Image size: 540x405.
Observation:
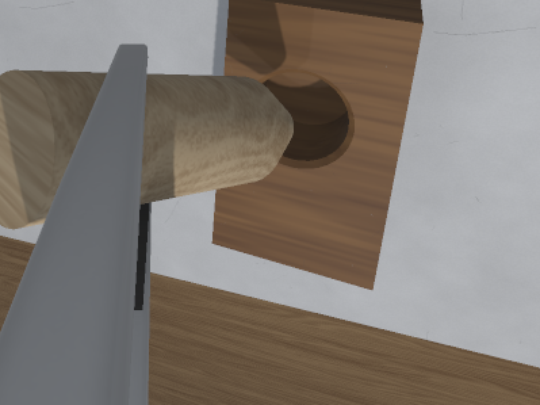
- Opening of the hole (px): (297, 120)
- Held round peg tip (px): (276, 125)
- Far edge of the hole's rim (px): (282, 159)
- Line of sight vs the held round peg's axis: 34°
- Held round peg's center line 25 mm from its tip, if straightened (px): (258, 170)
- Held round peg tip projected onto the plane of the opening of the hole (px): (287, 97)
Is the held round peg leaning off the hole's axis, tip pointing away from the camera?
Yes
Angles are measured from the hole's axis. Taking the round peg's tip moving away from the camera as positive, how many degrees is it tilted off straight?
14°
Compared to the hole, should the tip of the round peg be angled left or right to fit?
Left.
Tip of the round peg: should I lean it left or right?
Left.
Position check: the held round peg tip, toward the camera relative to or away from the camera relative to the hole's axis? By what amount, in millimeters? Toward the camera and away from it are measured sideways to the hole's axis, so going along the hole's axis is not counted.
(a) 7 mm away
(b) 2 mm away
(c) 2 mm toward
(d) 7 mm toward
d
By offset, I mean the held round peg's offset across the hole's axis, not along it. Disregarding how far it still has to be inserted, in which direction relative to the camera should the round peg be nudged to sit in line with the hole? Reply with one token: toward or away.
away
